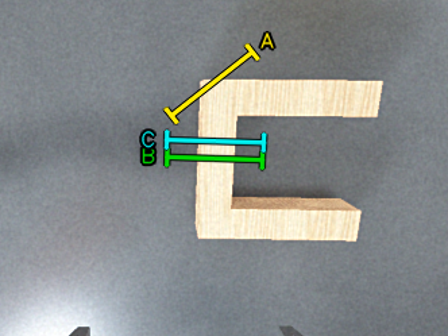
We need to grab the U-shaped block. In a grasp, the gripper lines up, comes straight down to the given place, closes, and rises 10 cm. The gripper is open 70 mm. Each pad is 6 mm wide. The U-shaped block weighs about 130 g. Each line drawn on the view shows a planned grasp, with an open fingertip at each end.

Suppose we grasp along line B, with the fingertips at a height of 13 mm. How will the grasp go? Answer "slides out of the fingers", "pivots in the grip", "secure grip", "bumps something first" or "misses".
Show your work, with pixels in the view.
Open fingertips: (167, 157) and (262, 159)
Way in: clear.
The fingers overlap it by 20 mm from their tips.
Width at the pads: 21 mm
Once gripped, the pads press on it head-on.
Weight: about 130 g
Center of mass: (263, 160), 37 mm horizontally from the middle of where it's gripped
The pads can hold that.
Answer: secure grip
